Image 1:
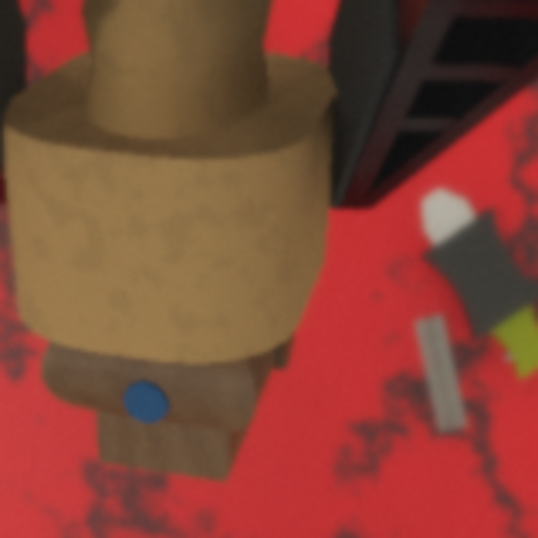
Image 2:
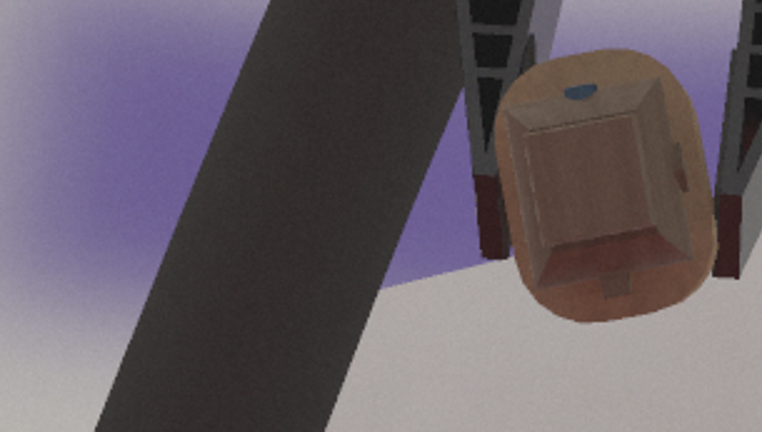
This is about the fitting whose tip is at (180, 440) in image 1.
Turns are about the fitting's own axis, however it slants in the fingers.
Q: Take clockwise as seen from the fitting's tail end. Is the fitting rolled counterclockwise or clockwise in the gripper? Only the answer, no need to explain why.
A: Clockwise

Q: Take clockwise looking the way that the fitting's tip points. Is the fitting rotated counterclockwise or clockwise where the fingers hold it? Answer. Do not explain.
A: Clockwise

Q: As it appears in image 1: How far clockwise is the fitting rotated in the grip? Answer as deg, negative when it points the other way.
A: 15

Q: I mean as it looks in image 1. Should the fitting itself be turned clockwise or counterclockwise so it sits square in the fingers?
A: Counterclockwise
